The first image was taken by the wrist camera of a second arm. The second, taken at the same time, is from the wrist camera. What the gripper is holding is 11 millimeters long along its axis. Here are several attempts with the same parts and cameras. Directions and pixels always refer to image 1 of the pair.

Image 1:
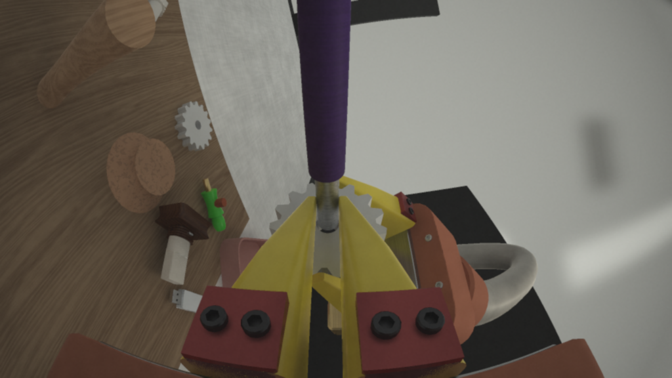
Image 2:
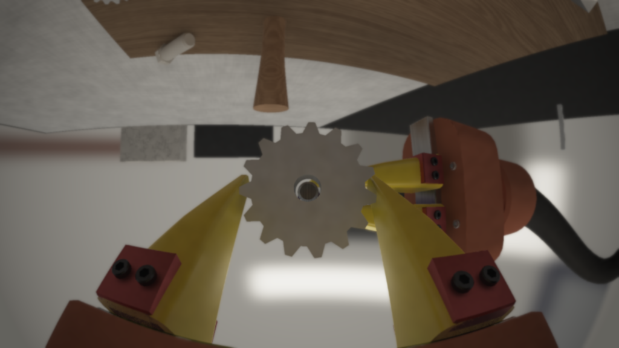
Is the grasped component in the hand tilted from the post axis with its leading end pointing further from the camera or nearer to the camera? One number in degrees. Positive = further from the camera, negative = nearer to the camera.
0

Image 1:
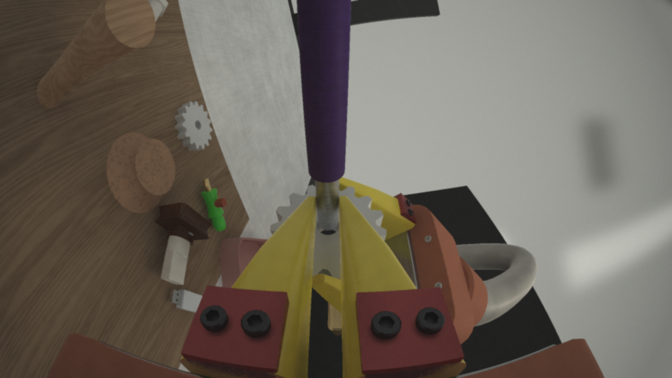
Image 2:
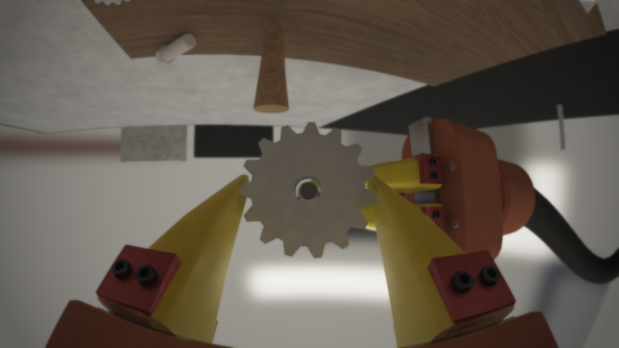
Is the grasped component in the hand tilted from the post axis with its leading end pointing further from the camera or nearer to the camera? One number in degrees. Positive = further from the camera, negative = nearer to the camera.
0

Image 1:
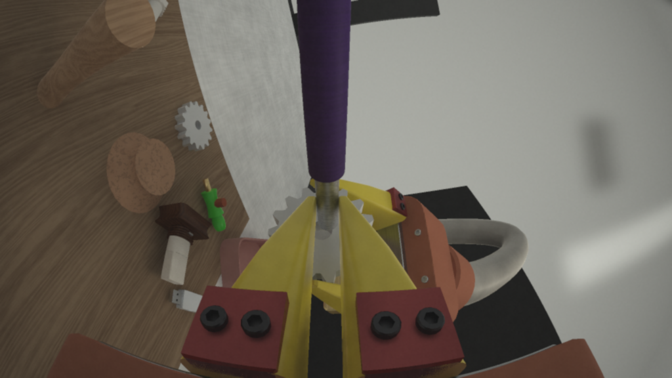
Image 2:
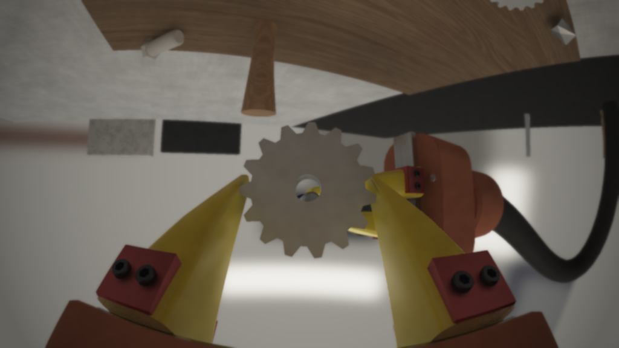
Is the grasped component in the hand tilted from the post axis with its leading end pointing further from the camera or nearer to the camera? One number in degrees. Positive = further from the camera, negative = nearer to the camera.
-9

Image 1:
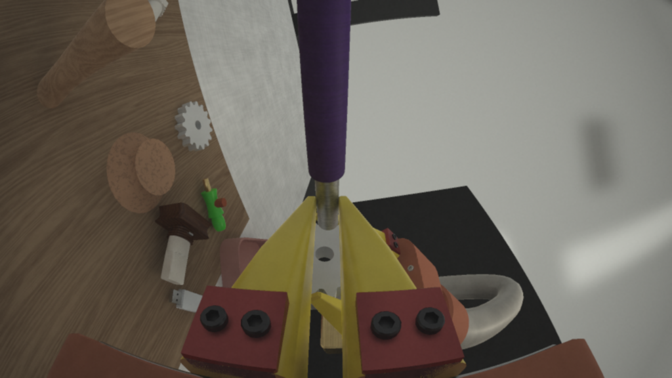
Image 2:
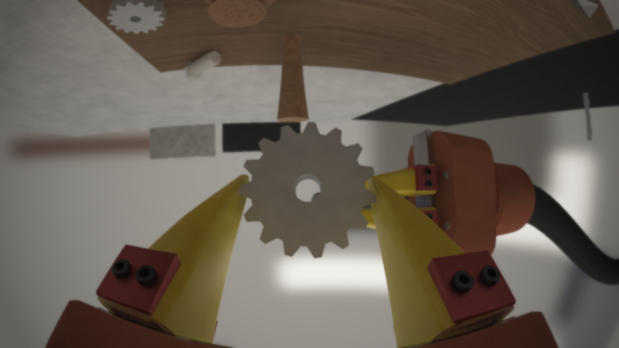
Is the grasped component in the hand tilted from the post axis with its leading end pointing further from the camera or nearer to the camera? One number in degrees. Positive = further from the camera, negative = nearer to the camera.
7

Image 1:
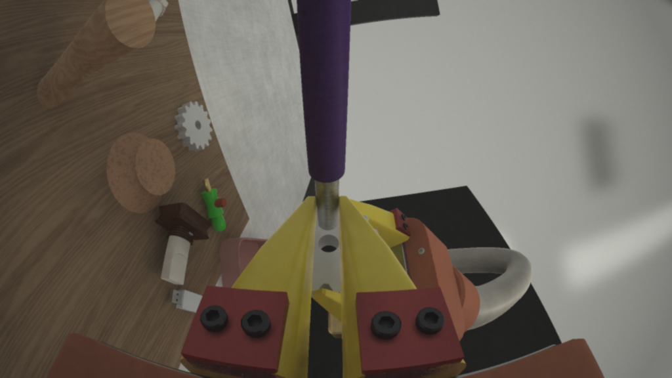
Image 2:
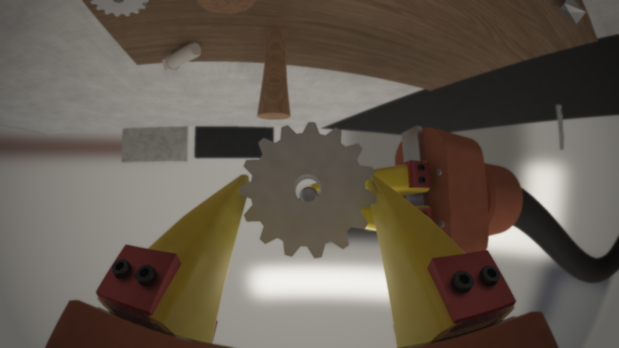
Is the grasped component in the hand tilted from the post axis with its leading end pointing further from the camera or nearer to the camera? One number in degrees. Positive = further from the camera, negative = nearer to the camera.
0
